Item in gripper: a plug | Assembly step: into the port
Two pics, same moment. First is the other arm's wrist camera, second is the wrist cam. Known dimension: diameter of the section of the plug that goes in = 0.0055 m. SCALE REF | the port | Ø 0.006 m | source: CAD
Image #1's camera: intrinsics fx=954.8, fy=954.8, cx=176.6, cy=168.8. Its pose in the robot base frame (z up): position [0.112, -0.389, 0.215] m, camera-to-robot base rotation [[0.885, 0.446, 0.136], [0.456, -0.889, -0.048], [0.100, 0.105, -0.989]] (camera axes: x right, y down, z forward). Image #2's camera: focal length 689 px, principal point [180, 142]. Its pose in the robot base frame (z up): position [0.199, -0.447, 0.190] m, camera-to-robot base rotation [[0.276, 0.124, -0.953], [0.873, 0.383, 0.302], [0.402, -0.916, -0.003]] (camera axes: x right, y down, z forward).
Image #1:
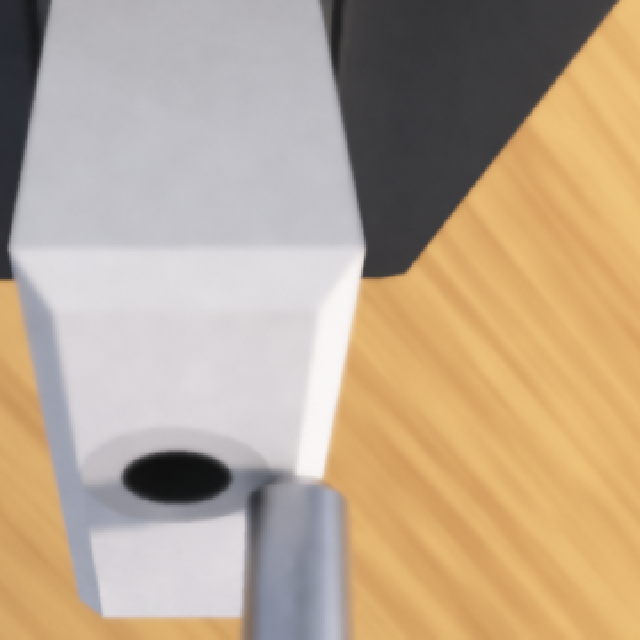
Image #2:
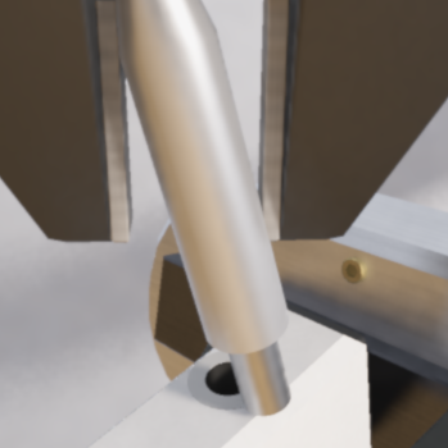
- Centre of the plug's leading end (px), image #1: [298, 489]
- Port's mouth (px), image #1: [176, 477]
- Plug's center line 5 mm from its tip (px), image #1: [297, 586]
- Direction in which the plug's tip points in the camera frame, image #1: [0.09, -0.75, 0.65]
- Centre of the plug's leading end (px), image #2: [268, 403]
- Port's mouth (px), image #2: [229, 378]
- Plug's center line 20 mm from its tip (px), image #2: [226, 253]
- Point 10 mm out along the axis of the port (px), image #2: [220, 309]
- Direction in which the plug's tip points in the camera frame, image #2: [0.26, 0.90, 0.36]
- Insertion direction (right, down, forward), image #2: [0.13, 0.92, 0.38]
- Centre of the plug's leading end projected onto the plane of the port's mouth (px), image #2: [269, 405]
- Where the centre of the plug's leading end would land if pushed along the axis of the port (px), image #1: [297, 482]
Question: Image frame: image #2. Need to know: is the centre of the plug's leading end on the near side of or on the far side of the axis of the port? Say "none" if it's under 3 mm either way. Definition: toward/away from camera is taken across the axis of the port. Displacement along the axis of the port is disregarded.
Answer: Near side
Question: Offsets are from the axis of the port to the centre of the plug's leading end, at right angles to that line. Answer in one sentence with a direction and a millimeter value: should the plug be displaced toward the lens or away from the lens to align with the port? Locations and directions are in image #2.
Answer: It should be displaced 5 mm away from the lens.
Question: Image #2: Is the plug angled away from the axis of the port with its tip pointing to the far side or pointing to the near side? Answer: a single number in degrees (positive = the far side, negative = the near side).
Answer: -0.3
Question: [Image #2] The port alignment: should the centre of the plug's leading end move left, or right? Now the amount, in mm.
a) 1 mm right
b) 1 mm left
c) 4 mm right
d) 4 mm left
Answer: d
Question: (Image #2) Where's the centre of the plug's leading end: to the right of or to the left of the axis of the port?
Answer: Right
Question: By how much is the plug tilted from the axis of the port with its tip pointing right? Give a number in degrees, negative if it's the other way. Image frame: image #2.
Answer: 7.2
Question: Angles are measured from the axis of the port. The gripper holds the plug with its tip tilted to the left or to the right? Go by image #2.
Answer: The tip is tilted to the right.
